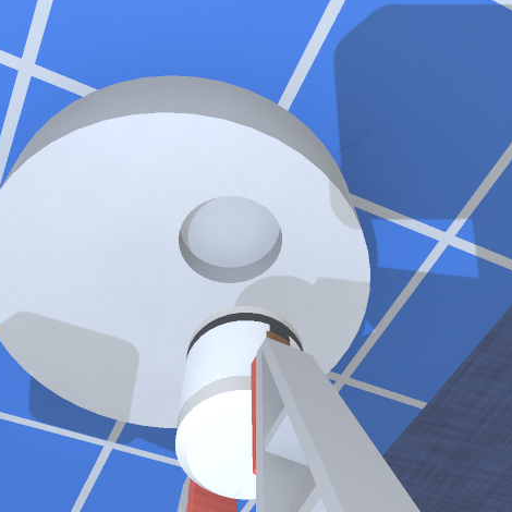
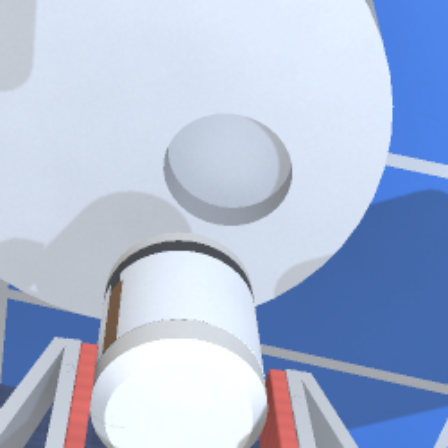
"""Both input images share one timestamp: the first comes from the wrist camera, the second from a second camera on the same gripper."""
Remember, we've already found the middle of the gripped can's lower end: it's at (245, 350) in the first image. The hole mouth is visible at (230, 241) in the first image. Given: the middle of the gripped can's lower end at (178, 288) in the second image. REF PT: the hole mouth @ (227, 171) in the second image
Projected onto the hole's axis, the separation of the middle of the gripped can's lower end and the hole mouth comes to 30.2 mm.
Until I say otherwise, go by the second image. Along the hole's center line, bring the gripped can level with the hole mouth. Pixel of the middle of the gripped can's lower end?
(199, 188)

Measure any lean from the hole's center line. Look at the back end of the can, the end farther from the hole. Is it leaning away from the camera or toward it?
Toward it

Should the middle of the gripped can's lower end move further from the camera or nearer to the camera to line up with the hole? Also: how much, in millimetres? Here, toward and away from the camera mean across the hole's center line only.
4.6 mm nearer

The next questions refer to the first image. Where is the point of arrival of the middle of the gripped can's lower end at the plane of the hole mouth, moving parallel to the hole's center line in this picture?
(241, 262)

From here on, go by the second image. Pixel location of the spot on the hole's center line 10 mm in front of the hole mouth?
(222, 200)

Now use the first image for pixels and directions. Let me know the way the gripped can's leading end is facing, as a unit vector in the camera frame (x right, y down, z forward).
[0.00, -0.43, 0.90]

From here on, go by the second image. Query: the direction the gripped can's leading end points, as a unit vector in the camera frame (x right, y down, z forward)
[0.00, -0.43, 0.90]

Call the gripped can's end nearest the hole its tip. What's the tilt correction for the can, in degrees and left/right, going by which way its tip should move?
7° right

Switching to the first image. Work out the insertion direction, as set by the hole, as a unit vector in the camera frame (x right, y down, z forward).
[-0.03, -0.55, 0.83]

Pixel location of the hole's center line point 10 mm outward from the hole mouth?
(231, 266)

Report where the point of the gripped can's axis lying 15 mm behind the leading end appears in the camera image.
(245, 399)

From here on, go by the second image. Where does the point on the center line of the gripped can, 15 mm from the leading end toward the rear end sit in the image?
(178, 349)

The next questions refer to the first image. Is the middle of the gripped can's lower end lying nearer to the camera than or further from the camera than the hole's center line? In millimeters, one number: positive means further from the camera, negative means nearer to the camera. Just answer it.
+6.0

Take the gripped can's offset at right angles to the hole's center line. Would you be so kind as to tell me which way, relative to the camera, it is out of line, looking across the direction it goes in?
Away from the camera
